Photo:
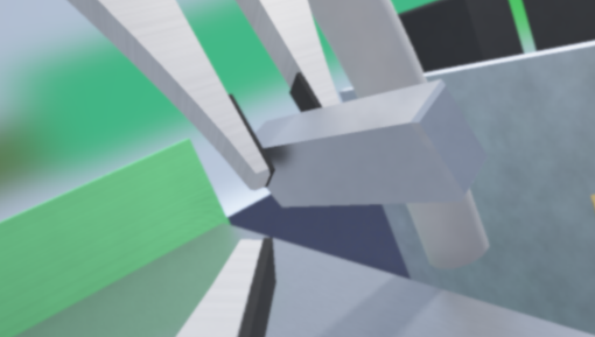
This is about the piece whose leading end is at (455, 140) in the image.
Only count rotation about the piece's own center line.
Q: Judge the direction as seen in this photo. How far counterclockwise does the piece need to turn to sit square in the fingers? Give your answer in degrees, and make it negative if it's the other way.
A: -22
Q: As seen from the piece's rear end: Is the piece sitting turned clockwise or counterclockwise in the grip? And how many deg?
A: 22° clockwise
